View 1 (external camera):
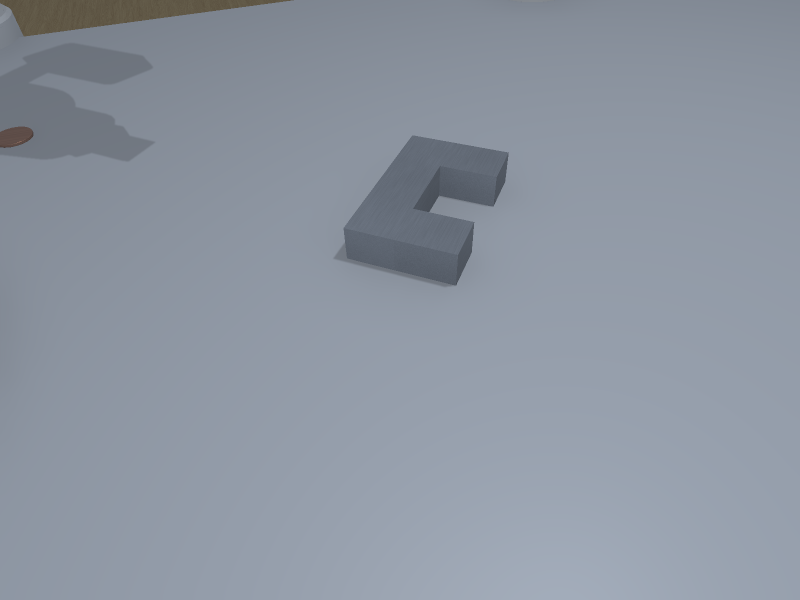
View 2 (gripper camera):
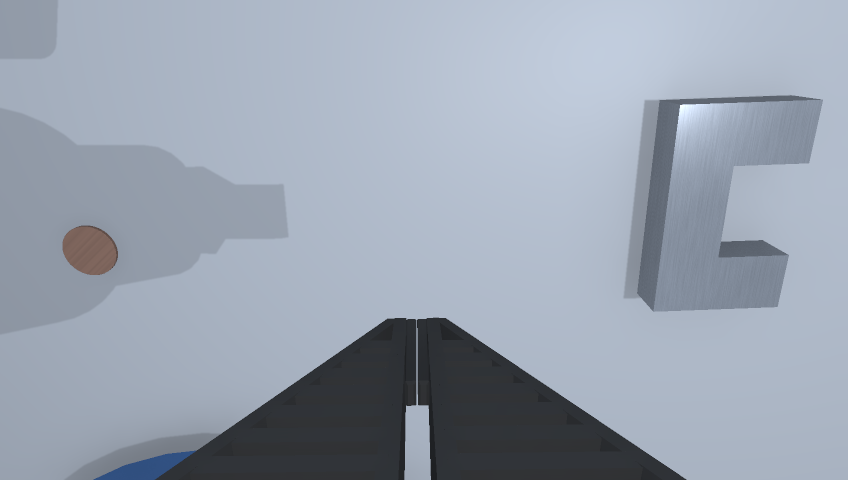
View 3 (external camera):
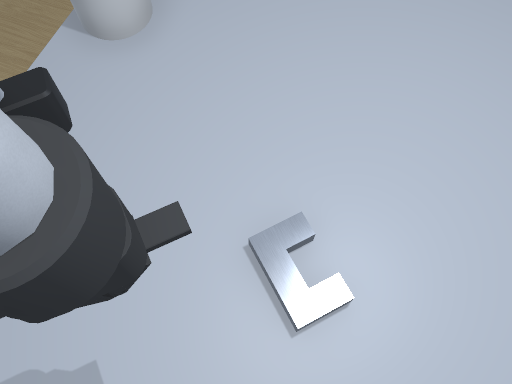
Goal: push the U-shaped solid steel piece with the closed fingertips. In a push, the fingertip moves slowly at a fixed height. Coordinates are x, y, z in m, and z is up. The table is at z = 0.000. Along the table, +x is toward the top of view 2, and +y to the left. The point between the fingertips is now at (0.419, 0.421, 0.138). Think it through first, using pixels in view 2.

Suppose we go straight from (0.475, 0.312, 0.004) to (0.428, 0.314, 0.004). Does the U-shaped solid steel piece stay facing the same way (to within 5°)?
Center of mass: (711, 207)
Path: (678, 44) to (655, 158)
Looking along the push, its line passes 0.027 m right of the center of mass.
Pushing on the right turns it counterclockwise.
Answer: No.
